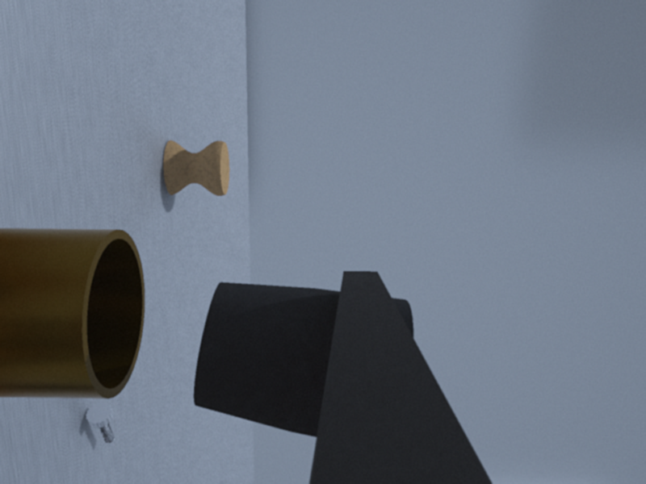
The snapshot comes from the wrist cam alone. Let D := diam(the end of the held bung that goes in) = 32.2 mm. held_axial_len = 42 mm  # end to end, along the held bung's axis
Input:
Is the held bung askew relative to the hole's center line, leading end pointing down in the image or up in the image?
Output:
up
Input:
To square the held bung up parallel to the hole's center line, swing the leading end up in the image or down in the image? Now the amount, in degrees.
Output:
down, 9 degrees
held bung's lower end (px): (209, 342)
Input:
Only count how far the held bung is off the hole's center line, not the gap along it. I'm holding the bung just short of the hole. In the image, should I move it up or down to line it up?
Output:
up
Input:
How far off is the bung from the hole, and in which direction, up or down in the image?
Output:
6.5 mm down
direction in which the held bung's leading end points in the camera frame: [-0.98, -0.17, -0.04]
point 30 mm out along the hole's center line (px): (252, 314)
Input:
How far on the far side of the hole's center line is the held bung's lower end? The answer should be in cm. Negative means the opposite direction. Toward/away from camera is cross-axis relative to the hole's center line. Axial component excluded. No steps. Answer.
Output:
+0.22
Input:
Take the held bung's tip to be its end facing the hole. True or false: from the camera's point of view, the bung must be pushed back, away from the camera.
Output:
False
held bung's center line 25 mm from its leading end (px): (318, 360)
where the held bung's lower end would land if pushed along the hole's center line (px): (119, 341)
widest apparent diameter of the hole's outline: 150 px
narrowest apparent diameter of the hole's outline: 55 px
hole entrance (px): (118, 312)
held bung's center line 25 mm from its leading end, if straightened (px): (320, 344)
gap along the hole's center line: 2.02 cm
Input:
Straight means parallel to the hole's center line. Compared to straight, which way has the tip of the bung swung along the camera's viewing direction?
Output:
Toward the camera
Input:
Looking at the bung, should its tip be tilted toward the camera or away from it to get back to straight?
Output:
away
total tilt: 9 degrees
